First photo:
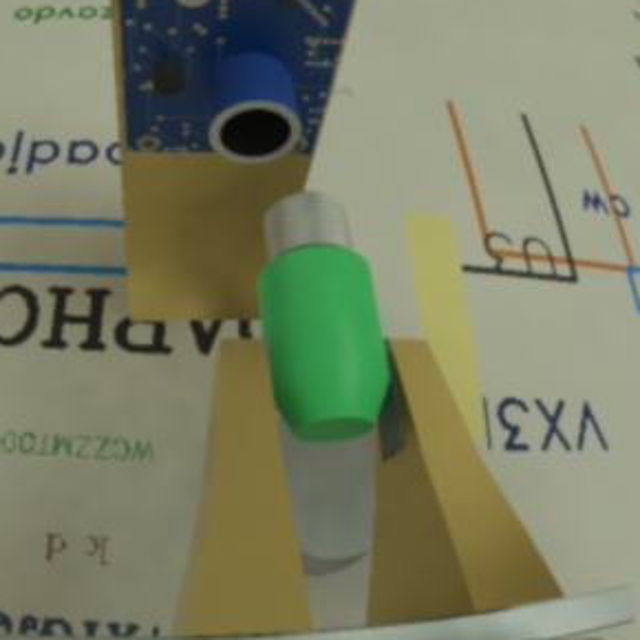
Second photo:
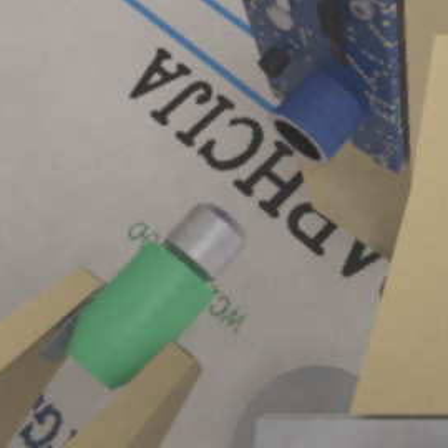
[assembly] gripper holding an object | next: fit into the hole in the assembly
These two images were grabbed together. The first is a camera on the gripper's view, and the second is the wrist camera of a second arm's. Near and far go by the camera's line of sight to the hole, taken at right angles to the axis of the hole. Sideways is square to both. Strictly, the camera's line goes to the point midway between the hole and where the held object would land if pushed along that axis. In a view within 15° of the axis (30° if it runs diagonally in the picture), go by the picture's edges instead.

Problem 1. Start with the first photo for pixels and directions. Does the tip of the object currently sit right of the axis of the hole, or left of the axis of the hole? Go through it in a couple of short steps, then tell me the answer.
Tip at (303, 208), hole at (255, 133)
Gap along the axis ≈ 27.2 mm
Pushed straight in, it lands at (282, 99)
Its miss has a component of 33.1 px right
Scale that way ≈ 4.92 px/mm
Offset = 33.1 / 4.92 = 6.7 mm
Final answer: Right

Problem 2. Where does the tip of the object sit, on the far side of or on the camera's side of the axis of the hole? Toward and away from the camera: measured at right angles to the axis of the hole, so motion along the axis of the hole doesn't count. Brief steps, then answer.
The first photo: tip at (303, 208), hole at (255, 133)
The second photo: tip at (227, 217), hole at (297, 140)
Let g be the gap along the axis, d the offset away from the first photo's camera, and s the offset to the right in the first photo
s ≈ 6.7 mm
In the first photo it looks 13.9 mm out along the axis: 0.74 g + 0.68 d - 0.02 s = 13.9
In the second photo it looks 23.0 mm out along the axis: 0.96 g + 0.22 d - 0.17 s = 23.0
Solving: g = 27.2 mm, d = -9.0 mm
Final answer: Camera's side
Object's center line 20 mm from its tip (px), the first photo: (318, 310)
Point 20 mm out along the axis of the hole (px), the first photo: (266, 210)
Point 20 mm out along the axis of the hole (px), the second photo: (243, 201)
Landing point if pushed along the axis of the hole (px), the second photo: (305, 129)
